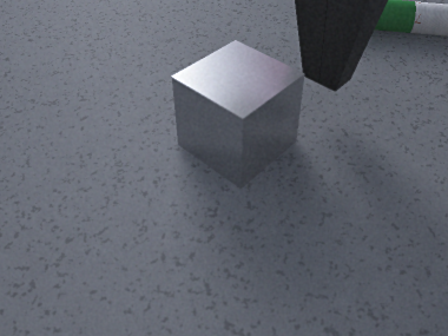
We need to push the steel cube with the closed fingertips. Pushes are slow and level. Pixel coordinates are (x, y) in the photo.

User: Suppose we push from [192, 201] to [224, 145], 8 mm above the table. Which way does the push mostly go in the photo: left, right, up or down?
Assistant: up

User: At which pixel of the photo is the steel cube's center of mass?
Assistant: [238, 111]

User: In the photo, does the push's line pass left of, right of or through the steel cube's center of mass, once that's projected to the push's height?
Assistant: Through it

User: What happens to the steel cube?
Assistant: It slides along with almost no turn.
